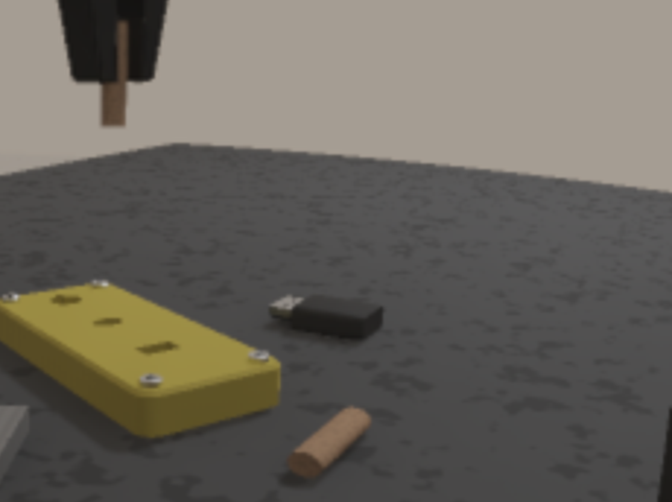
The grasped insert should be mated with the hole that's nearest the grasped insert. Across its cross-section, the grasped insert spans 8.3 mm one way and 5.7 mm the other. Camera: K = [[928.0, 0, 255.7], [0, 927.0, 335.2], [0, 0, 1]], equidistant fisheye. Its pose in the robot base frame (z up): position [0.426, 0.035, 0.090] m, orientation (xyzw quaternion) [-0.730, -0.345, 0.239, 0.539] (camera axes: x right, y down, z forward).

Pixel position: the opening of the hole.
[107, 321]

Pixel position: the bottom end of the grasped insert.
[113, 126]

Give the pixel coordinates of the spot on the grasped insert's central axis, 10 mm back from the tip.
[113, 90]

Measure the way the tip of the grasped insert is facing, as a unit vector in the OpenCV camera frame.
[-0.02, 0.95, 0.31]

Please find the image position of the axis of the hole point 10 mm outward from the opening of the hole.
[107, 288]

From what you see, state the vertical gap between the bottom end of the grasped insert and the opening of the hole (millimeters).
56.1 mm

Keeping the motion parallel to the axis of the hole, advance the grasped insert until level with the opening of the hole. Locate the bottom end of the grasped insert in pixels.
[115, 320]

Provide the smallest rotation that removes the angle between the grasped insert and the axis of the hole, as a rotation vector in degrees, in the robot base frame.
[0, 0, 0]

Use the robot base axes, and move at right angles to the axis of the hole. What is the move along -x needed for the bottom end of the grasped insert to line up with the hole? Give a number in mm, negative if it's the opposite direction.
0.0

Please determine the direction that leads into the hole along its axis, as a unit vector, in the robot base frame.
[0.00, 0.00, -1.00]

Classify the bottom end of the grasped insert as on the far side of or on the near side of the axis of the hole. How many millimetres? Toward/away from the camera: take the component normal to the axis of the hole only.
Hard to tell from this view: somewhere between 3.0 mm to the near side and 10.0 mm to the far side. A closer look or another angle would help.

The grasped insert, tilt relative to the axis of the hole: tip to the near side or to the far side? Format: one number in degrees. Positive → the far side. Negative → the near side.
0

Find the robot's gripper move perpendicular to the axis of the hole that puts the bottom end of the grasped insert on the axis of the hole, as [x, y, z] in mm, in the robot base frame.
[0.0, -2.6, 0.0]

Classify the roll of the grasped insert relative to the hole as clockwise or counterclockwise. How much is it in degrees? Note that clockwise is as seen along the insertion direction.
Hard to tell from this view: probably between 2° counterclockwise and 47° counterclockwise. A closer look or another angle would help.
